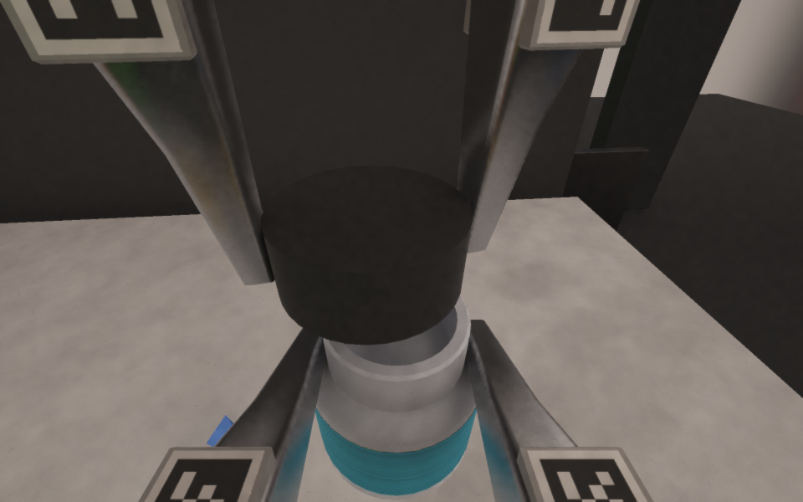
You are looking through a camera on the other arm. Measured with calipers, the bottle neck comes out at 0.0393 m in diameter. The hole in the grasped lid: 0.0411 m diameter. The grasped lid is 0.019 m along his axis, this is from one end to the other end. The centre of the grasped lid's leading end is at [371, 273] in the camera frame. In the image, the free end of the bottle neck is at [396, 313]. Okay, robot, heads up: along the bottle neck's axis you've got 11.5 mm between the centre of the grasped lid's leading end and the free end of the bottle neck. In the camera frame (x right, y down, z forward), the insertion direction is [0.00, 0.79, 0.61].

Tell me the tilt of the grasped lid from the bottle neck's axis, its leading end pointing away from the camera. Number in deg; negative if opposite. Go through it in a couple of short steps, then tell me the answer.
Leading end at [371, 273]
10 mm back along its center line: [369, 240]
If it were straight, that would be at [369, 241]
The difference has a component of 0.4 px further from the camera
At about 2.49 px/mm, that's 0.4 / 2.49 = 0.2 mm
Its tail end leans asin(0.2 / 10) = 1° that way, so its leading end points nearer to the camera
Answer: -1
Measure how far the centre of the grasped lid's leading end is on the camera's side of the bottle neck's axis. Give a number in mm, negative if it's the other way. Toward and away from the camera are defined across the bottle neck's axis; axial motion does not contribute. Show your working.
Leading end at [371, 273], bottle neck at [396, 313]
Gap along the axis ≈ 11.5 mm
Pushed straight on, it lands at [373, 306]
Its miss has a component of 8.0 px further from the camera
Scale that way ≈ 2.74 px/mm
Offset = 8.0 / 2.74 = 2.9 mm
Answer: -2.9
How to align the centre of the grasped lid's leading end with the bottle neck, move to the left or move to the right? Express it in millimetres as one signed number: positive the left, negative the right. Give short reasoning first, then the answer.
Leading end at [371, 273], bottle neck at [396, 313]
Gap along the axis ≈ 11.5 mm
Pushed straight on, it lands at [373, 306]
Its miss has a component of 22.9 px to the left
Scale that way ≈ 3.74 px/mm
Offset = 22.9 / 3.74 = 6.1 mm
Answer: -6.1
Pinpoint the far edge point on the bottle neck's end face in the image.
[393, 268]
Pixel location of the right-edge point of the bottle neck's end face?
[466, 311]
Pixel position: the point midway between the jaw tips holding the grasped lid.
[370, 260]
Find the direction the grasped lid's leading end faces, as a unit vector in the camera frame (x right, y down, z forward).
[-0.01, 0.80, 0.60]
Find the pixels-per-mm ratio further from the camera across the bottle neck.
2.8
